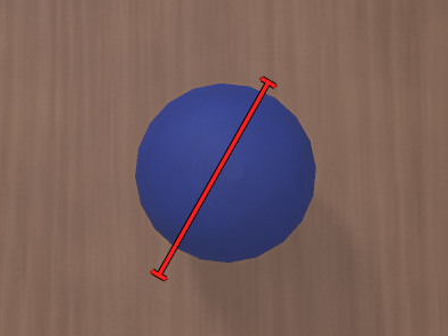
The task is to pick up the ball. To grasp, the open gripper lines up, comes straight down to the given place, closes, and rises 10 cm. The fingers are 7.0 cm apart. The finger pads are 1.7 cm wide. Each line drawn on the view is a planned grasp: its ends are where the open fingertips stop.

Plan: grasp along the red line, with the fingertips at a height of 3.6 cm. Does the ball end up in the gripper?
Yes
